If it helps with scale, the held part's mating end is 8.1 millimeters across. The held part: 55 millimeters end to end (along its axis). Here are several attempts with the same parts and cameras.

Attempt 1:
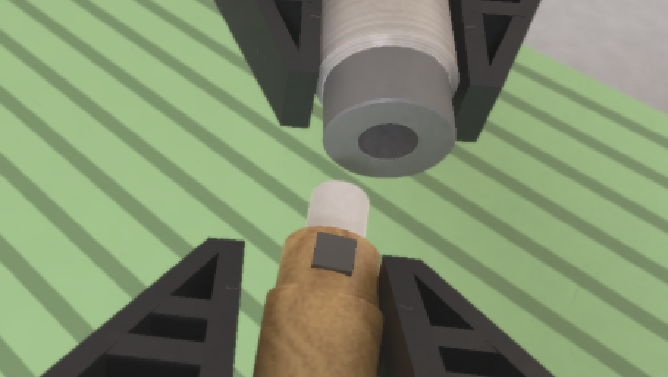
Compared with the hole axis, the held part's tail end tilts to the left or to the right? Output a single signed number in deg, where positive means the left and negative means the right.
+7

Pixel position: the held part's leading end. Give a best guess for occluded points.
(340, 198)

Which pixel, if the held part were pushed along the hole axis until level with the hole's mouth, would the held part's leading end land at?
(339, 138)

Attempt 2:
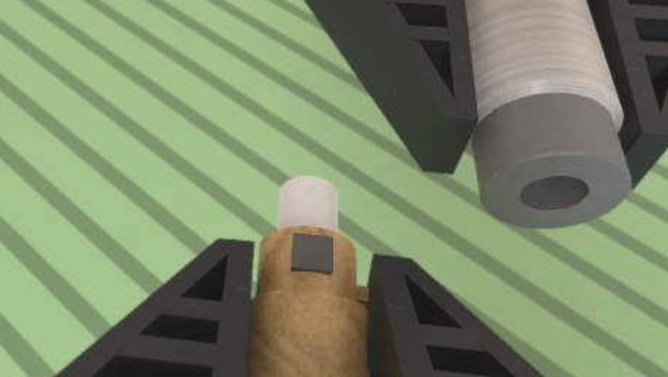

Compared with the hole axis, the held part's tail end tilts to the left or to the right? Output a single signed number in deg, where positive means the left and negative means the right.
0

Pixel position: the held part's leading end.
(308, 191)

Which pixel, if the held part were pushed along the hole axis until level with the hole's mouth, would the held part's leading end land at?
(309, 167)

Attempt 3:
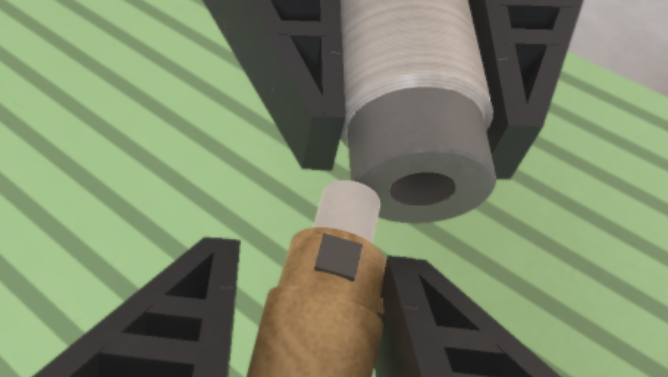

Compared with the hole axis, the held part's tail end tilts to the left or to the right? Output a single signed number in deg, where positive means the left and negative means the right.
+14

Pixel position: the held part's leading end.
(351, 197)

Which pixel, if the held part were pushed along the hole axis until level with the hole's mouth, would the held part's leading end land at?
(351, 189)

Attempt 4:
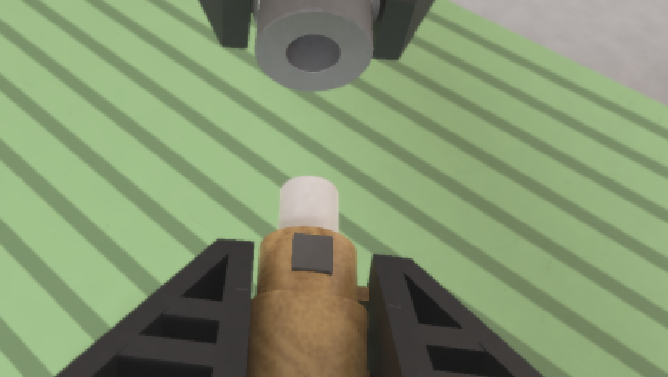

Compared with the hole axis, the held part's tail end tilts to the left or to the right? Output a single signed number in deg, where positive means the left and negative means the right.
0

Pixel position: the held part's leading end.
(309, 191)

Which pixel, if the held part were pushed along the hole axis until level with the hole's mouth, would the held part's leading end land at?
(313, 54)

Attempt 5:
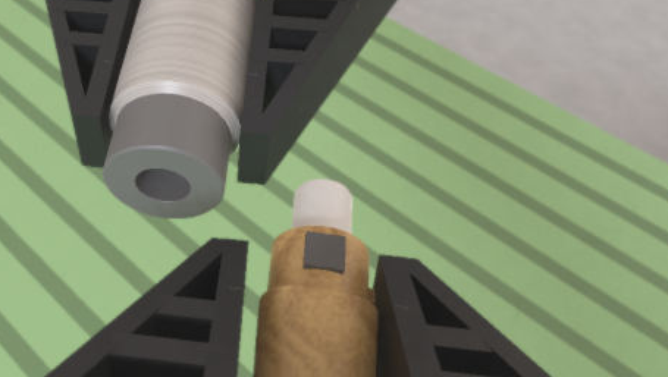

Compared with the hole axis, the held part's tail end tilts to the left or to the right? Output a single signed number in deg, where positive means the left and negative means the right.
+2

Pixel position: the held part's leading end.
(323, 196)

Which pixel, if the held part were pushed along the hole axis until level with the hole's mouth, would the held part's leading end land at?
(323, 178)

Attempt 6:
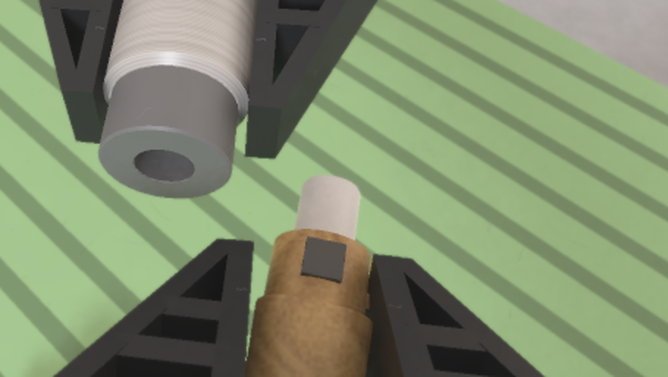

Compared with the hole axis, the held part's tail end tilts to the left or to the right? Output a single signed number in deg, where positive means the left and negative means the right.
+7

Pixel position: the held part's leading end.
(331, 189)

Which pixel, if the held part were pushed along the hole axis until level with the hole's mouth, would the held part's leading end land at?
(331, 186)

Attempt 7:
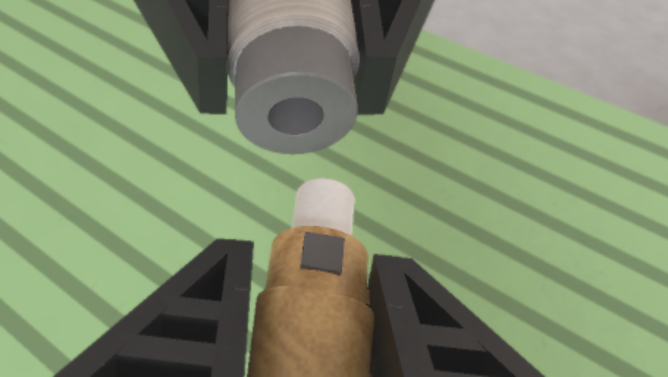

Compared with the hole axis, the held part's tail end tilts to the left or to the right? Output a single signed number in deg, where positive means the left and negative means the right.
+9

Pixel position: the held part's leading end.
(325, 195)

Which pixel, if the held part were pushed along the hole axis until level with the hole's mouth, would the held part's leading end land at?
(317, 111)

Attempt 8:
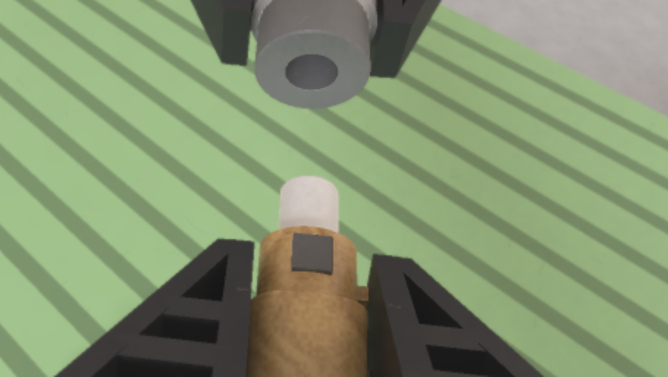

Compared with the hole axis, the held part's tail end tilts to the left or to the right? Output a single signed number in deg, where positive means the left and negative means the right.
0

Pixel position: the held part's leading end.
(309, 191)

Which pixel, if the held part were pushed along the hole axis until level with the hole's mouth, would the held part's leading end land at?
(312, 58)
